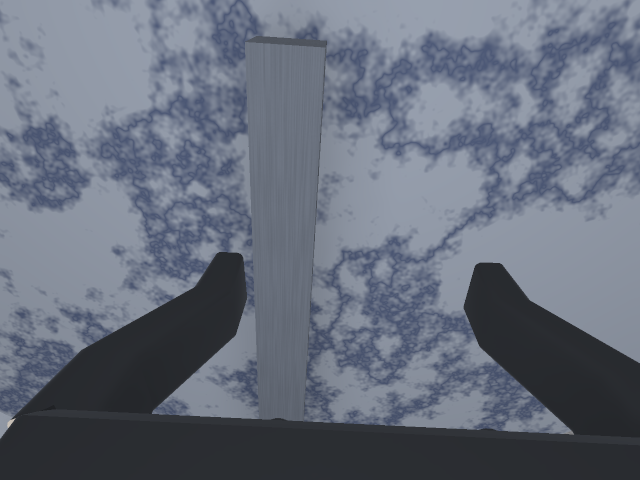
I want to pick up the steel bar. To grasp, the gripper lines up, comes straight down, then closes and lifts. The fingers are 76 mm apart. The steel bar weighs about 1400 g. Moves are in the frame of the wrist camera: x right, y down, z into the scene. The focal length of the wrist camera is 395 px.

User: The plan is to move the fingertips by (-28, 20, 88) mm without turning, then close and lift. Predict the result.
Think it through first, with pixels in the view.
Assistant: Open fingertips: (225, 299) and (359, 304)
Their height above the table: 5 mm
Way in: clear.
The fingers overlap it by 19 mm from their tips.
Width at the pads: 28 mm
Once gripped, the pads press on it head-on.
Weight: about 1400 g
Center of mass: (284, 310), 1 mm horizontally from the middle of where it's gripped
The pads can hold that.
Answer: It's held firmly, and lifts cleanly.
